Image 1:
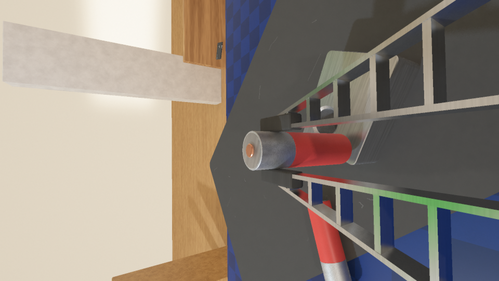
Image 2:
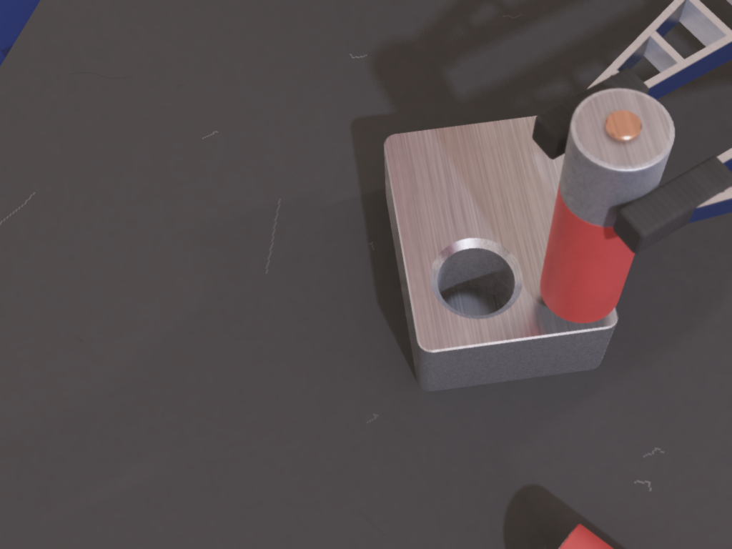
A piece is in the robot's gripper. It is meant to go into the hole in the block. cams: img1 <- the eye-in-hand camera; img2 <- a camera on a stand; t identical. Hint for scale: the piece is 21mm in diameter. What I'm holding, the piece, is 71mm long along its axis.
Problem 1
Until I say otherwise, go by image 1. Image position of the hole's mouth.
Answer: [324, 122]
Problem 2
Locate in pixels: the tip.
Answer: [338, 148]
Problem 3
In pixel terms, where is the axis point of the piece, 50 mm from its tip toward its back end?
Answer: [281, 149]
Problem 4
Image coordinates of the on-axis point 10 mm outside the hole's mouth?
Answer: [315, 121]
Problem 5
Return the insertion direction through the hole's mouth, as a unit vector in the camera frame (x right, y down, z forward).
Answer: [0.86, 0.00, 0.50]
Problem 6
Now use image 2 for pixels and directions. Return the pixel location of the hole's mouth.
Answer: [476, 277]
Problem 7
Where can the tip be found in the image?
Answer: [579, 288]
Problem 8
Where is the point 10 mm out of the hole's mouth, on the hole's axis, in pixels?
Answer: [478, 259]
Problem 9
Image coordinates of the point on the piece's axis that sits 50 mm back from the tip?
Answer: [608, 182]
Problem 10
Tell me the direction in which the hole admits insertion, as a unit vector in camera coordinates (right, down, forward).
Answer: [0.04, 0.48, 0.88]
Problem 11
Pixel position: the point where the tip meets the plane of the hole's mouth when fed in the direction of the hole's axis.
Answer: [575, 301]
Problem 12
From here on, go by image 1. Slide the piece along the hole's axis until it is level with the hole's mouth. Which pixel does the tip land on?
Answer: [345, 148]
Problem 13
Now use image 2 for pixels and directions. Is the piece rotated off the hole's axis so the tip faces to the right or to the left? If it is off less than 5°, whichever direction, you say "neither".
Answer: neither
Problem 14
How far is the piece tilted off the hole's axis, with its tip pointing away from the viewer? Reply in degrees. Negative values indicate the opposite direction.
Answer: 0
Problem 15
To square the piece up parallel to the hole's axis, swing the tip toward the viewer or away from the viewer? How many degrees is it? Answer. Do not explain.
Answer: 0°
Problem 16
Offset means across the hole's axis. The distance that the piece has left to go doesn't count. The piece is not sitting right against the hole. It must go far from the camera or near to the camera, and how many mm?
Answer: Far from the camera, by 1.2 mm.
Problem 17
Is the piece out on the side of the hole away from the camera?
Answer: No
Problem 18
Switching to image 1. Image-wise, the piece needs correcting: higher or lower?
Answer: Higher
